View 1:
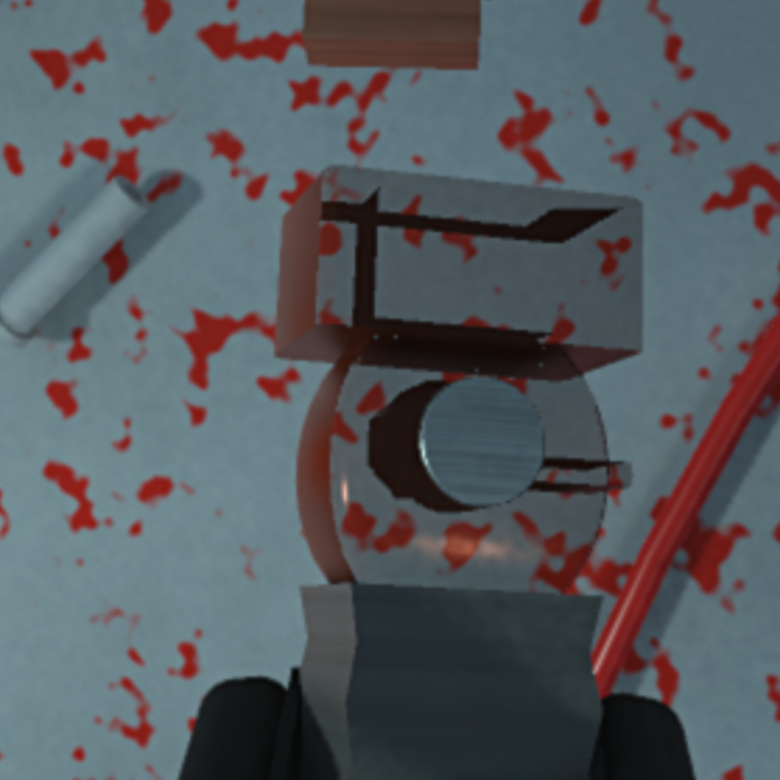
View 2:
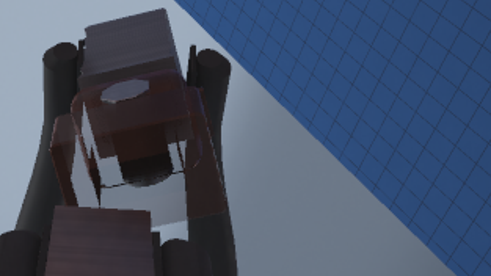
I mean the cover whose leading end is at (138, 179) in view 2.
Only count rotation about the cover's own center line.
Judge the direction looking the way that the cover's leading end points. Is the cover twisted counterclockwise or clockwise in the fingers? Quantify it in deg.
clockwise, 17°
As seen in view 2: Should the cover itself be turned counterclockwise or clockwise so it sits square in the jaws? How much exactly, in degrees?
clockwise, 17°
